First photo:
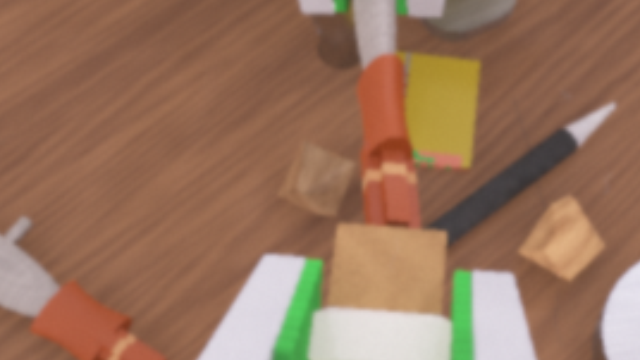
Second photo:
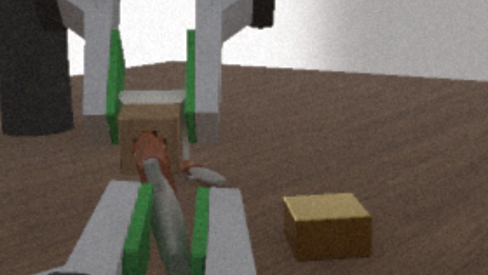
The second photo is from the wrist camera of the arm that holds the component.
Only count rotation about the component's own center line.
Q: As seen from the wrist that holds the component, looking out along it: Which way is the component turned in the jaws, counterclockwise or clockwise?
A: Counterclockwise
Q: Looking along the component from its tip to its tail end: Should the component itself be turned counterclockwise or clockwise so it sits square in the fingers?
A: Counterclockwise
